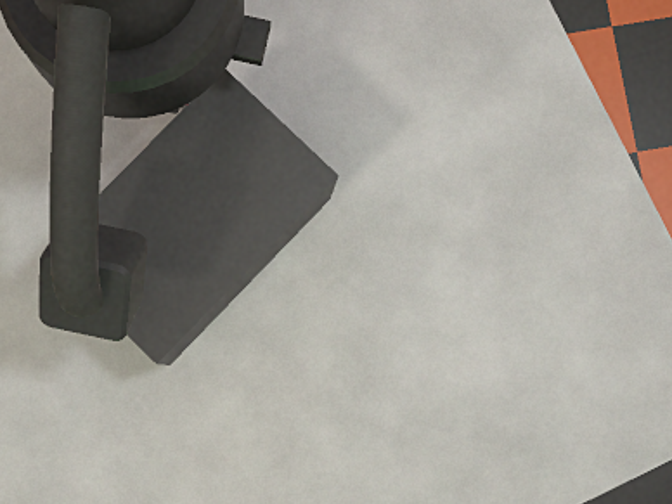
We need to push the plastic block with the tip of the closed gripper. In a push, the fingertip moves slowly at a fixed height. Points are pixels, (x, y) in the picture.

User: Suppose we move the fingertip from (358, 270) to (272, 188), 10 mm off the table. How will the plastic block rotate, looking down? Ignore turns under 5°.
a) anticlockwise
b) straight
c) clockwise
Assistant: a
